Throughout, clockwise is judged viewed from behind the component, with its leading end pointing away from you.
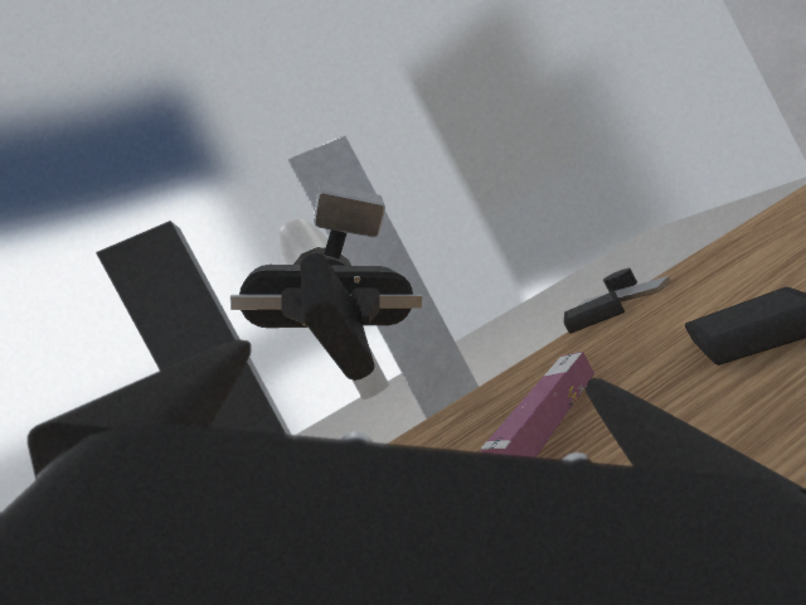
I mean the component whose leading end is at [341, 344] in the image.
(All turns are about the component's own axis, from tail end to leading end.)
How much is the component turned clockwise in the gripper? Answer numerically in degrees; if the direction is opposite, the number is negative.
+31.8
